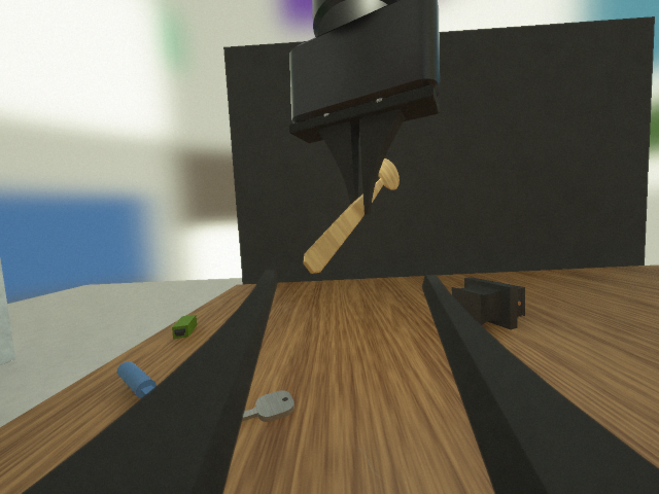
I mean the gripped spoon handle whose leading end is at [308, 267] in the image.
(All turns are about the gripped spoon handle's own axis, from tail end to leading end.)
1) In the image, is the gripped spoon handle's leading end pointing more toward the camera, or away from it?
Toward
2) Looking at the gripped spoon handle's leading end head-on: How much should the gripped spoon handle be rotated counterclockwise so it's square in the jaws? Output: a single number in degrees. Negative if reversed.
-24
